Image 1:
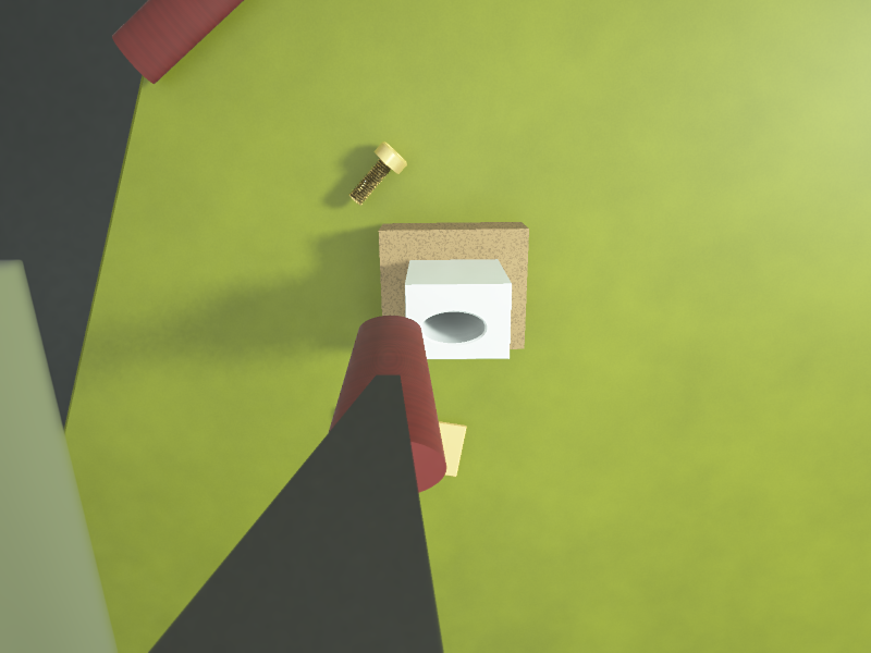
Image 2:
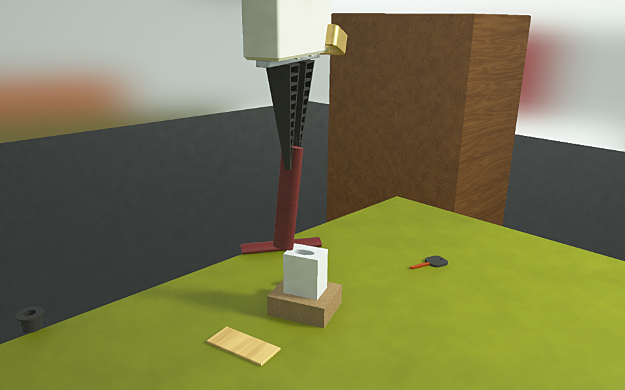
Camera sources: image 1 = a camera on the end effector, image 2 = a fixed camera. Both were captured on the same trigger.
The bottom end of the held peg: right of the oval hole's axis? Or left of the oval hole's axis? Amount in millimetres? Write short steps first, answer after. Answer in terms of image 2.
Leading end at (283, 247), oval hole at (303, 251)
Gap along the axis ≈ 1.1 mm
Pushed straight in, it lands at (283, 248)
Its miss has a component of 20.3 px left
Scale that way ≈ 0.9 px/mm
Offset = 20.3 / 0.9 = 22.6 mm
=> 22.6 mm left
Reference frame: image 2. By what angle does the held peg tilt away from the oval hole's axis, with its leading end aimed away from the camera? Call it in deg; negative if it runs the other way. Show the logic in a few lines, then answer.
If it were straight, the held peg would be seen about 66° from end-on
It's seen about 69° from end-on
Its back end leans 69 - 66 = 3° away from the camera, so its leading end points towards the camera
=> -3
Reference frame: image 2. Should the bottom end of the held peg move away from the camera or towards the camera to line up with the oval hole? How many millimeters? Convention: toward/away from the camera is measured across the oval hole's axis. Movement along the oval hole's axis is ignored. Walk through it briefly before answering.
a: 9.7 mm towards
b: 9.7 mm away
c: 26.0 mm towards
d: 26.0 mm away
Image 2: leading end at (283, 247), oval hole at (303, 251)
Image 1: leading end at (390, 330), oval hole at (453, 328)
Let g be the gap along the axis, d the offset away from image 2's camera, and s the offset to the right in image 2
s ≈ -22.6 mm
In image 2 it looks 4.8 mm out along the axis: 0.91 g + 0.42 d + 0.01 s = 4.8
In image 1 it looks -1.6 mm out along the axis: 0.31 g - 0.9 d - 0.3 s = -1.6
Solving: g = 1.1 mm, d = 9.7 mm
=> a
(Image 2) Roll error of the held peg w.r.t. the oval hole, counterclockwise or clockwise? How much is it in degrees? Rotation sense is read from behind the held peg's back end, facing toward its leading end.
1° clockwise
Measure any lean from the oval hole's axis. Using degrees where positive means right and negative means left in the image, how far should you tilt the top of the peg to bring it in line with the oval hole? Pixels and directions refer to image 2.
-5°
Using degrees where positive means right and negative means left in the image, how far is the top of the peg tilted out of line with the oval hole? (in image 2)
5°
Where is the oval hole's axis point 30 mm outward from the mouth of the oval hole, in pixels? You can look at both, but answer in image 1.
(456, 355)
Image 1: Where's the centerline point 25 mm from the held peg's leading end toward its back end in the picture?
(389, 347)
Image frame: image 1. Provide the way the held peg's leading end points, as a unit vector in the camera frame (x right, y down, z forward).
[-0.06, -0.23, 0.97]
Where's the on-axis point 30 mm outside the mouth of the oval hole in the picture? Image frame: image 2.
(303, 226)
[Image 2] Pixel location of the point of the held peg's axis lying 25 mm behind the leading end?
(285, 226)
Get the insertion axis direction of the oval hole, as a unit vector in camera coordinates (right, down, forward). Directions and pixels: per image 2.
[-0.01, 0.95, 0.32]
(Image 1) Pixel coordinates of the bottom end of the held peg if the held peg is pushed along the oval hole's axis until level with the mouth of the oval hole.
(390, 330)
